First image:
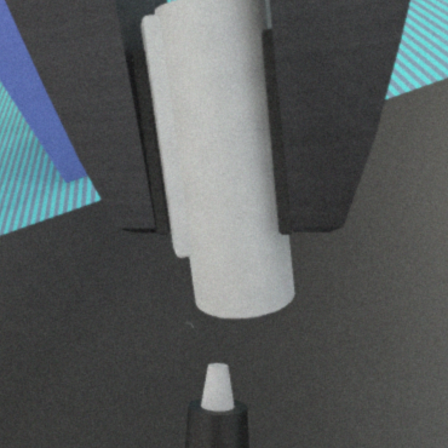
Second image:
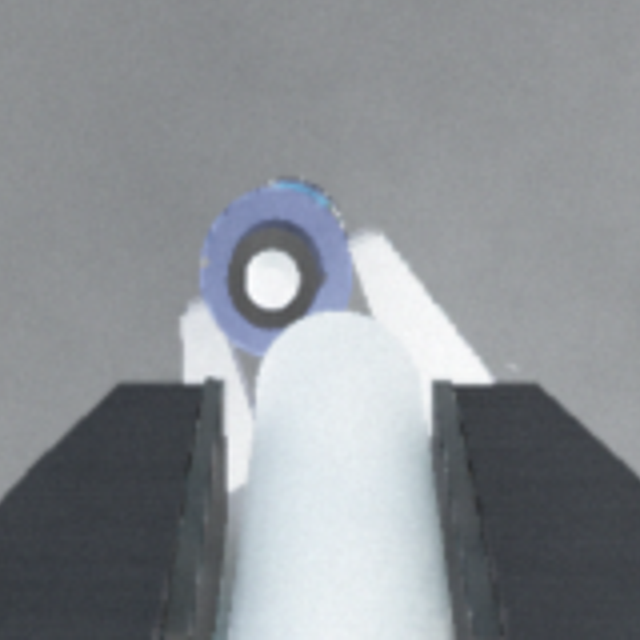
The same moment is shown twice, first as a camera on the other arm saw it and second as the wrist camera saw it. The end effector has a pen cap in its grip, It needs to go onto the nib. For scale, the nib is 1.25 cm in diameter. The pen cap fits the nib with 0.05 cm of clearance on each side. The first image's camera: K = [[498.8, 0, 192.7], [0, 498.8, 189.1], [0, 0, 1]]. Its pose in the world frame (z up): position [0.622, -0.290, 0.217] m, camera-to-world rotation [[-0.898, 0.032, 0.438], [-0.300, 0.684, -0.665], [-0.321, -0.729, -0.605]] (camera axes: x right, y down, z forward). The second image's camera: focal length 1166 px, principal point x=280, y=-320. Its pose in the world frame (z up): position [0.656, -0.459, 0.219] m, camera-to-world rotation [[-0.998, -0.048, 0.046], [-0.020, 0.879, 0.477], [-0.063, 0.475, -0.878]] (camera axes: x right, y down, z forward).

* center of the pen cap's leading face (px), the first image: x=244, y=296
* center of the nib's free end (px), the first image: x=218, y=365
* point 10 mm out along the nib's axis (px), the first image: x=218, y=312
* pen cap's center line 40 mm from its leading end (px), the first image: x=216, y=61
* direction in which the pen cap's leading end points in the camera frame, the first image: [0.13, 0.97, 0.19]
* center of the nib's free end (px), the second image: x=269, y=285
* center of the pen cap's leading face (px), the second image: x=339, y=394
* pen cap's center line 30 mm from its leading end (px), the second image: x=341, y=621
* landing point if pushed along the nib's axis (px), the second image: x=338, y=371
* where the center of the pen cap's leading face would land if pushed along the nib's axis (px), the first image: x=244, y=379
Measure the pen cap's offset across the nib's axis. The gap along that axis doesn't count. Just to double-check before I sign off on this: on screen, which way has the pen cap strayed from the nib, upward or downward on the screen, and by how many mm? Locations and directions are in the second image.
Downward, 9 mm
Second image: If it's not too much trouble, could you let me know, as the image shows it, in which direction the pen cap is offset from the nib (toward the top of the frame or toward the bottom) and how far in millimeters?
Toward the bottom of the frame, 9 mm
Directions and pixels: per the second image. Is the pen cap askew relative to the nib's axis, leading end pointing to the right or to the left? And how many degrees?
right, 1 degree
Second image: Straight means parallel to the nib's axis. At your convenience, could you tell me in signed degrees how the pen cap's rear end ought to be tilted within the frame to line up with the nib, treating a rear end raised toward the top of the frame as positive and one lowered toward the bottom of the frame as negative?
+21°
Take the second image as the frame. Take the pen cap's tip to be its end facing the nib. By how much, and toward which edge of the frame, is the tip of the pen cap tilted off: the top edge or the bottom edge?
21° toward the top edge
